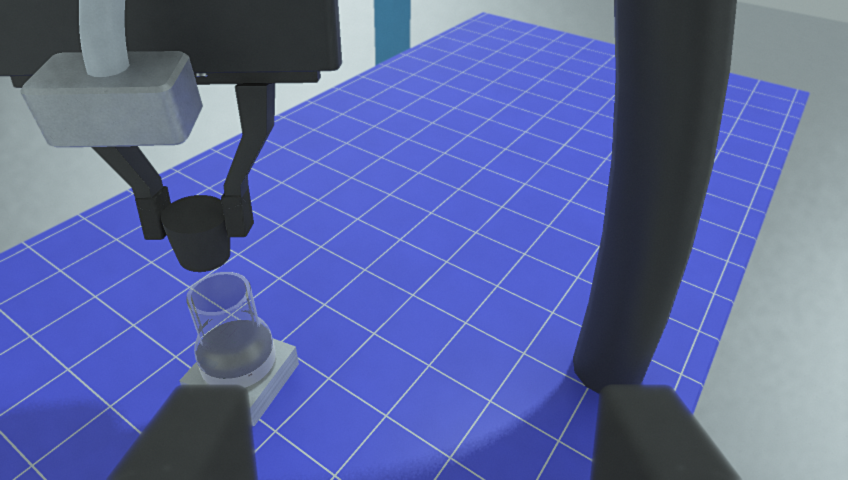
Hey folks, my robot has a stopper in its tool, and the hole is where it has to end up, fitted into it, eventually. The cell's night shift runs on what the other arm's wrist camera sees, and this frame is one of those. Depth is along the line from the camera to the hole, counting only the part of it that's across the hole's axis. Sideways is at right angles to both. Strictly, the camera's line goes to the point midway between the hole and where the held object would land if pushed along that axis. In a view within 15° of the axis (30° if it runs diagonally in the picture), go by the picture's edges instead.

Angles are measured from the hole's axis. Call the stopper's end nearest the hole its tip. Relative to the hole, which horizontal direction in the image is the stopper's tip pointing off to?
Left

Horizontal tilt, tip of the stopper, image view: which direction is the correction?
Right

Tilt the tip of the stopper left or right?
Right

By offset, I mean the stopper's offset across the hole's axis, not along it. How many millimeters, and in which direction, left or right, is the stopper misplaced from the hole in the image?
1.5 mm, left

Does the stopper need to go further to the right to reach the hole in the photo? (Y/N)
Y

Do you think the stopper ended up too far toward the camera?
Yes

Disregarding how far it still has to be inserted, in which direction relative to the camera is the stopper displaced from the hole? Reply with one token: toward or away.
toward
